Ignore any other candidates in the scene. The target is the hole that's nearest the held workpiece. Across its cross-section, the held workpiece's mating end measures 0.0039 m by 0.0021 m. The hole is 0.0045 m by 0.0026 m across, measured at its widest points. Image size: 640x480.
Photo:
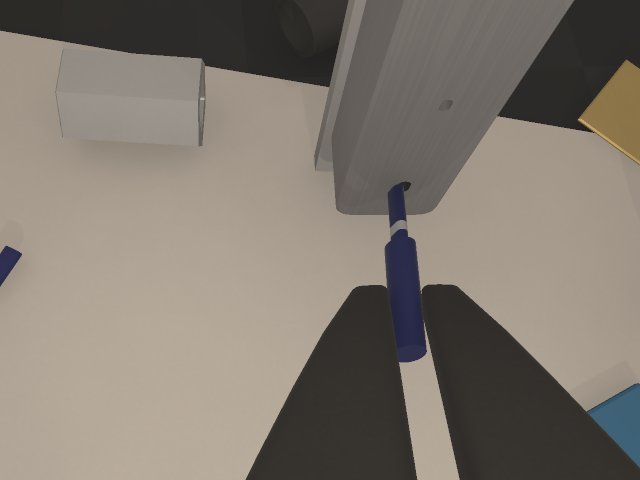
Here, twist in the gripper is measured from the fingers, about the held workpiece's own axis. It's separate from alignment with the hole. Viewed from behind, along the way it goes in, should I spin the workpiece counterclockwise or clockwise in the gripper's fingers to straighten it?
counterclockwise

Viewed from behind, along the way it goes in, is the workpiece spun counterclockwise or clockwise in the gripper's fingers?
clockwise

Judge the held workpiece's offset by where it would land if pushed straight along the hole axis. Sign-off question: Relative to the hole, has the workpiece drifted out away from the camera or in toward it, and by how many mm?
In toward the camera, 1.5 mm

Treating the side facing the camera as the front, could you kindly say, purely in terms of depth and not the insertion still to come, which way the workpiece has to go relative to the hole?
Toward the back

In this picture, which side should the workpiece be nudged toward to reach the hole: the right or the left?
It should be nudged toward the right.

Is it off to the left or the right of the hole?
left

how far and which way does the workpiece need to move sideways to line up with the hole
1.6 mm right

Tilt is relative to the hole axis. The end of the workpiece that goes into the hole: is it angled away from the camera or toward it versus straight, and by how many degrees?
Away from the camera, 15°

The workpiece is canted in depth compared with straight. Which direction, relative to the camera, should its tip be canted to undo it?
Toward the camera

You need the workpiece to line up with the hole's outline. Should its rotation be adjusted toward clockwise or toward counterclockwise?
It should be adjusted toward counterclockwise.

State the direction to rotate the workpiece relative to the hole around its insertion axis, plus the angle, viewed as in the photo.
counterclockwise, 23°

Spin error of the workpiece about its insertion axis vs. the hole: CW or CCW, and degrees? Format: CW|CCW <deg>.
CW 23
